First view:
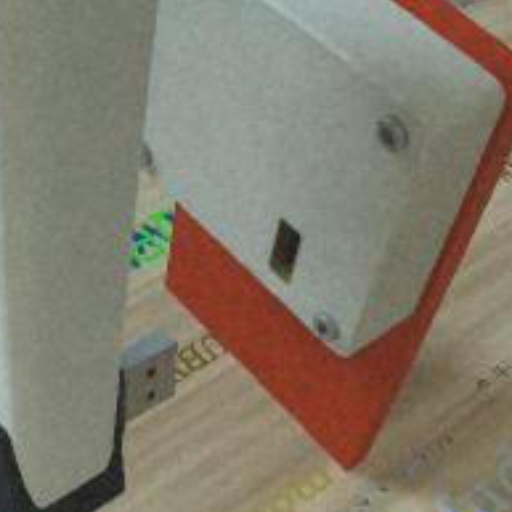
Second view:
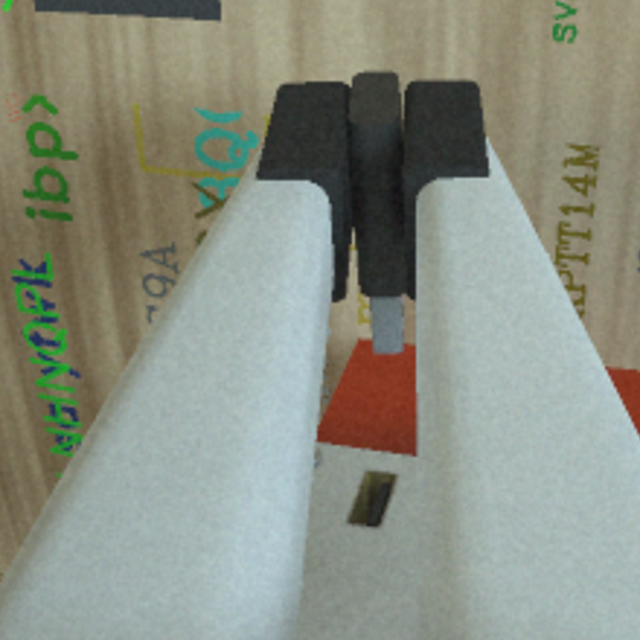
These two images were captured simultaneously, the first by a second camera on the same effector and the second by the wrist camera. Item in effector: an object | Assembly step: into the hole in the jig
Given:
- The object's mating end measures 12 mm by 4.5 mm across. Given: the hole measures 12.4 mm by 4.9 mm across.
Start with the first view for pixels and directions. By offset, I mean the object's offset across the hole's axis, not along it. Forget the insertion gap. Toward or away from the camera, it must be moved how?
Toward the camera

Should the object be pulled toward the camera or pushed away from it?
pulled

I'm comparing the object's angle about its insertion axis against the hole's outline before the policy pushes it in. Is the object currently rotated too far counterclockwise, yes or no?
Yes.
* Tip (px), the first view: [168, 362]
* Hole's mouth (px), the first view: [285, 251]
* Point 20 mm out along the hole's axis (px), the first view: [193, 304]
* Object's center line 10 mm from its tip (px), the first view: [121, 388]
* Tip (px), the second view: [389, 328]
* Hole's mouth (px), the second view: [373, 498]
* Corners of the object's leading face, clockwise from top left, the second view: [375, 303], [404, 302], [403, 353], [373, 354]
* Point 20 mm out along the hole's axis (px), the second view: [369, 398]
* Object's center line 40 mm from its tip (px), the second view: [374, 97]
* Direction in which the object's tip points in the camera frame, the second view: [0.03, 0.82, 0.57]
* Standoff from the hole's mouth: 24 mm
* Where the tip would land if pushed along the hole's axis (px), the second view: [391, 446]
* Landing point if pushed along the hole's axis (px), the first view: [272, 299]

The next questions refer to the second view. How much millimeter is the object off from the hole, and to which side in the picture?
3 mm to the right

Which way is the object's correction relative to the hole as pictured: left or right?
Left
